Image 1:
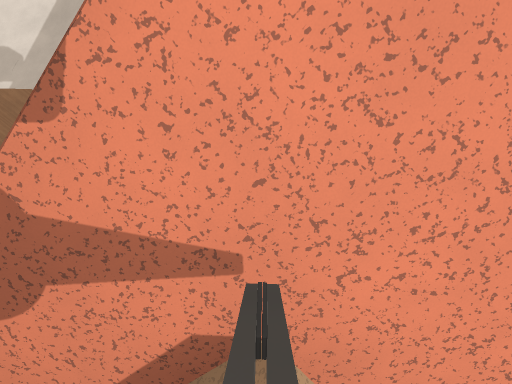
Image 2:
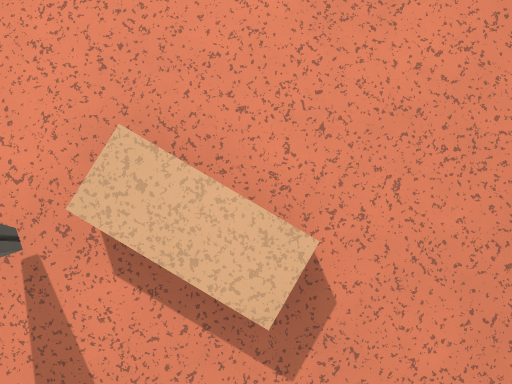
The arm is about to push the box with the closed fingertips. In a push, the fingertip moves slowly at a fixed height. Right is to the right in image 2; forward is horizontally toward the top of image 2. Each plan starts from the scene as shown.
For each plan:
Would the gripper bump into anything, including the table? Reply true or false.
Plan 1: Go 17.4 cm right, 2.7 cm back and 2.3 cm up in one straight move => true
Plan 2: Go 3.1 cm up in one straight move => false
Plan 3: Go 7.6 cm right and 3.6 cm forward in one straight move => true
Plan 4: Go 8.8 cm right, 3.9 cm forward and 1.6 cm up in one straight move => true
